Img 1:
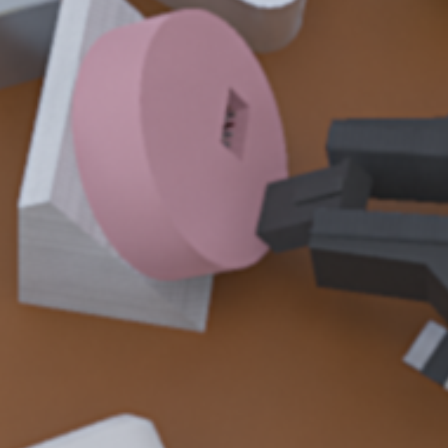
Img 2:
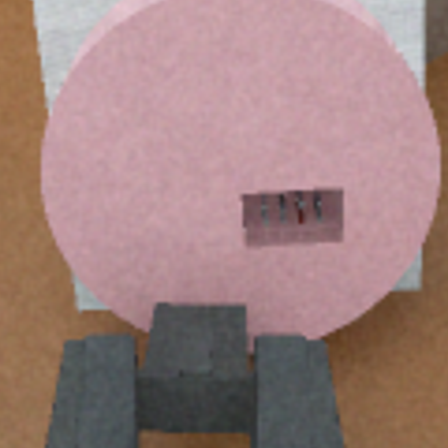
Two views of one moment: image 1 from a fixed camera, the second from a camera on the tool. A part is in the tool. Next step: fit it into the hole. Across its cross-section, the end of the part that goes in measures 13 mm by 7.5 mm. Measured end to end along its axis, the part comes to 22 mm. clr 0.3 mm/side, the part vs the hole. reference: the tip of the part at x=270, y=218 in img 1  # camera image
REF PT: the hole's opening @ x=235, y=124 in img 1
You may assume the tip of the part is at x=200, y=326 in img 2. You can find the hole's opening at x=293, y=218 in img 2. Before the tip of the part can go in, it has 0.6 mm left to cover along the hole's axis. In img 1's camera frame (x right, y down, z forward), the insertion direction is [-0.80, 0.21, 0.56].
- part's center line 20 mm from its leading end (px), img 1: x=347, y=199
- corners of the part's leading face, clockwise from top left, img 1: x=265, y=183, x=286, y=203, x=274, y=254, x=253, y=234
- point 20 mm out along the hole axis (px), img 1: x=318, y=105
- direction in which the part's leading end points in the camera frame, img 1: [-0.75, 0.24, 0.62]
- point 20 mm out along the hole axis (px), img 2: x=305, y=291
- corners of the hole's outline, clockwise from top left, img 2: x=241, y=194, x=342, y=187, x=343, y=241, x=244, y=248
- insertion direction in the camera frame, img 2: [0.01, -0.45, 0.89]
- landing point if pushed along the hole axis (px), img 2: x=200, y=324
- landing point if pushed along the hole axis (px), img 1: x=267, y=219

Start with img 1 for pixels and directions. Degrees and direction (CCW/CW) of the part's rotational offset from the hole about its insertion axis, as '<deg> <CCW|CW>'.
5 CW

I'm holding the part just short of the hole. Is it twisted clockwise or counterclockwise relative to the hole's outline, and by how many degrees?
Clockwise, 5 degrees.

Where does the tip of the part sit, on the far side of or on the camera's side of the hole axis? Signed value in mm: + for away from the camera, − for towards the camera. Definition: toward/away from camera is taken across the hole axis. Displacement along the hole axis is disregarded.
4

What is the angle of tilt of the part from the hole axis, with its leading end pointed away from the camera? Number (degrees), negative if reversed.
5

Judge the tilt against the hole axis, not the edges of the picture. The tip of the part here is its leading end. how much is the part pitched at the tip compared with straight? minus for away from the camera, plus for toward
-5°

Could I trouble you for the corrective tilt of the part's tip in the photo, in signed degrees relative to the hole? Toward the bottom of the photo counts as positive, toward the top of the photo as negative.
-2°
